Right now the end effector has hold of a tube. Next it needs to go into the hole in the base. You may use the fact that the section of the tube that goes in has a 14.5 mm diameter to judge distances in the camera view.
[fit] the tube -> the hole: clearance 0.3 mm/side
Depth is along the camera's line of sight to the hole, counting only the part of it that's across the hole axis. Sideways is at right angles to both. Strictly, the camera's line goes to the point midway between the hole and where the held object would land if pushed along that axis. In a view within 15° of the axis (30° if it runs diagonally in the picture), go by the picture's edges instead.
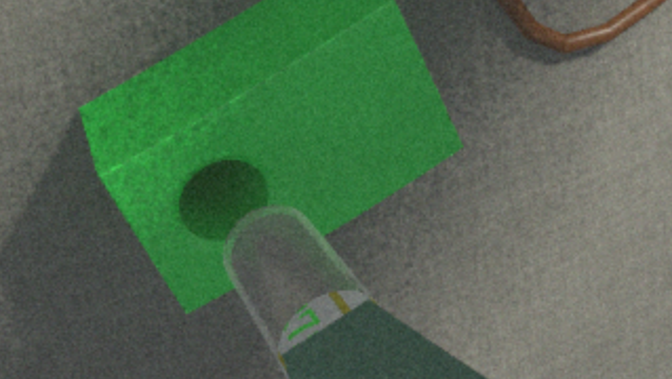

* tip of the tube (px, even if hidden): (267, 246)
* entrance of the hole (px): (226, 205)
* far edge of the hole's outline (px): (244, 239)
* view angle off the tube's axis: 30°
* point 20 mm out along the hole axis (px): (257, 266)
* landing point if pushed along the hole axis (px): (245, 205)
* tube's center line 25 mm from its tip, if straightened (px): (316, 336)
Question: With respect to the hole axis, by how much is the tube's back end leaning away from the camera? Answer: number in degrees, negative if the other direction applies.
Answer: -4
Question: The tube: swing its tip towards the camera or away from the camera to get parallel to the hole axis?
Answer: towards
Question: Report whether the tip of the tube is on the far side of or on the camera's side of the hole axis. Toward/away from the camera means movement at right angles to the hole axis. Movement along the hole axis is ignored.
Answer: far side
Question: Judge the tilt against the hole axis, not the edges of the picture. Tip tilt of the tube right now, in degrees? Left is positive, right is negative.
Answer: +3°
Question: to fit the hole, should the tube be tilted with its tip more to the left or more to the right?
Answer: right
